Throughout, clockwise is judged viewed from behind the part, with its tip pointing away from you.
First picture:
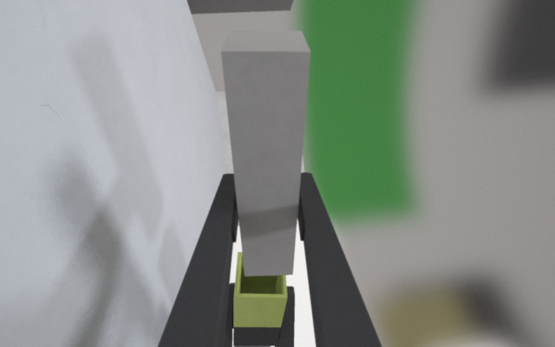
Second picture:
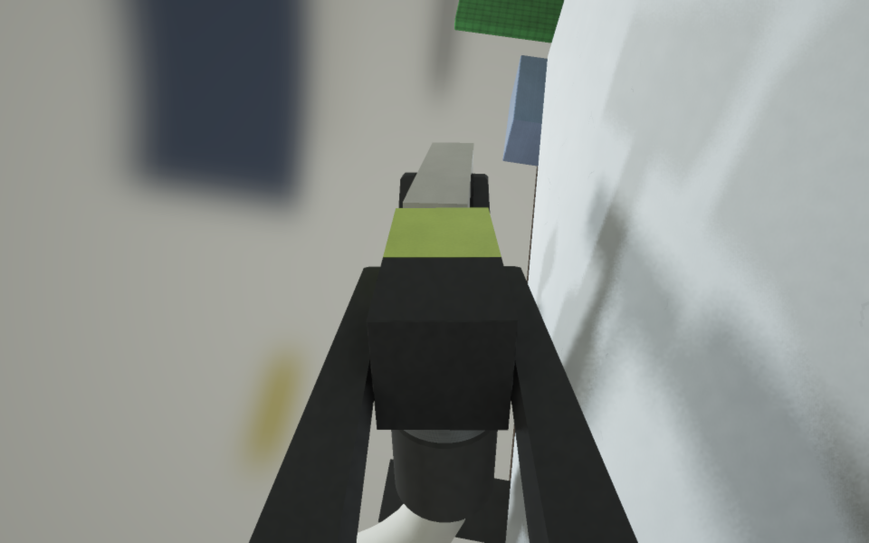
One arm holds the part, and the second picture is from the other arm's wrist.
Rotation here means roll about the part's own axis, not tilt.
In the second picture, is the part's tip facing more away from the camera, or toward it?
Toward
